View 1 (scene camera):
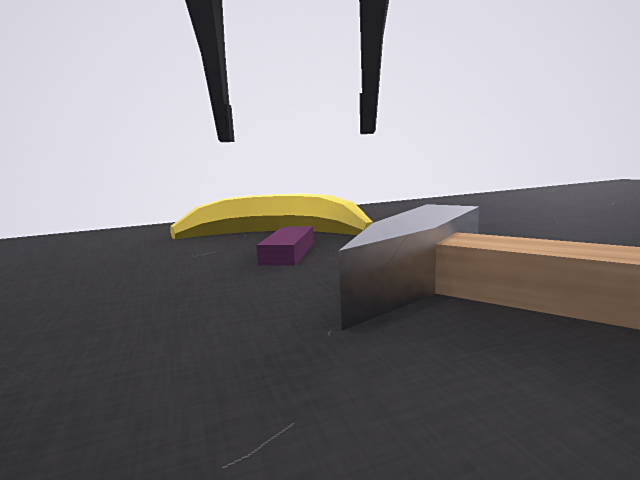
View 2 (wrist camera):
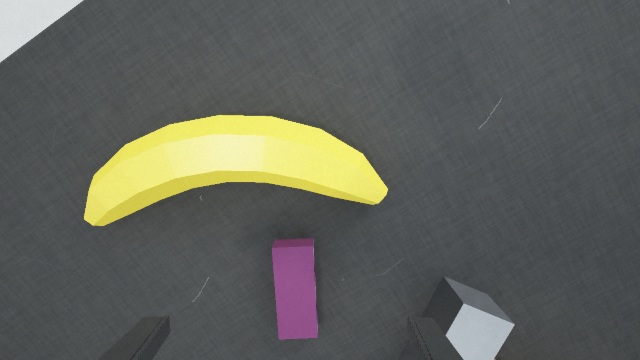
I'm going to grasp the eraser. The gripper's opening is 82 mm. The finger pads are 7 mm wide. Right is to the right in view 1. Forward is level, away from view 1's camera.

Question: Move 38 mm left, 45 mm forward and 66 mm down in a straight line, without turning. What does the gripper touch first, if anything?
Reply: The banana
